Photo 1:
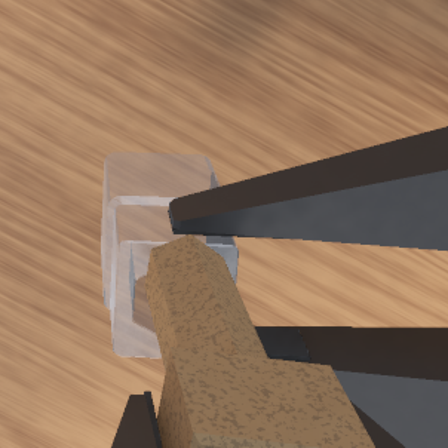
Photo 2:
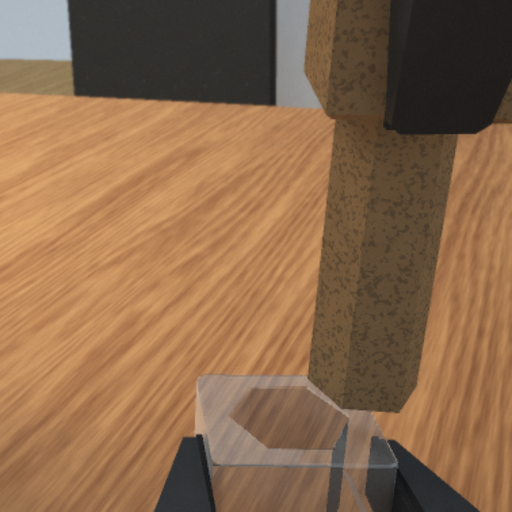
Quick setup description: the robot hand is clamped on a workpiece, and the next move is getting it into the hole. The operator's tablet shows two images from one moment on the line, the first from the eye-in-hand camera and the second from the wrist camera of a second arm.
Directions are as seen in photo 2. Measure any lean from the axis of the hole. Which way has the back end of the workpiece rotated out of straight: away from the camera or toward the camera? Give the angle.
Toward the camera, 2.7°
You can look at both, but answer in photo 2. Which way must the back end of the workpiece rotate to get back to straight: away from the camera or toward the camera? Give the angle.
Away from the camera, 2.7°
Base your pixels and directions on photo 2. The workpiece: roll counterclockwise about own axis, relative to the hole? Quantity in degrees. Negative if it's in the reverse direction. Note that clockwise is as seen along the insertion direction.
-6.1
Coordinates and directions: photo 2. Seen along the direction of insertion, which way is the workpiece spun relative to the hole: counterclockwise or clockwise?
It's spun clockwise.
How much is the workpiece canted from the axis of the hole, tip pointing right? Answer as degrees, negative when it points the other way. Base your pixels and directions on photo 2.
-0.8
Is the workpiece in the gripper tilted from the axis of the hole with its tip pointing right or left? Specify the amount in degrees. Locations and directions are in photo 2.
left, 0.8°
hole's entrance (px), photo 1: [174, 302]
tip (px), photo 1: [183, 271]
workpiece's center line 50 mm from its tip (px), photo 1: [234, 421]
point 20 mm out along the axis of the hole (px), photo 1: [184, 353]
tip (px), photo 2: [361, 382]
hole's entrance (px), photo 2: [289, 415]
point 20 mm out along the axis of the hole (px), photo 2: [297, 312]
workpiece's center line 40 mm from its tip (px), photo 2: [391, 161]
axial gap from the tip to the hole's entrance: 7.0 mm
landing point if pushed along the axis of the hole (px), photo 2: [357, 418]
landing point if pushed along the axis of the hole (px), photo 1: [180, 256]
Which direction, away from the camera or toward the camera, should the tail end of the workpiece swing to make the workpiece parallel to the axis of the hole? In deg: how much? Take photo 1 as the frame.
toward, 0.7°
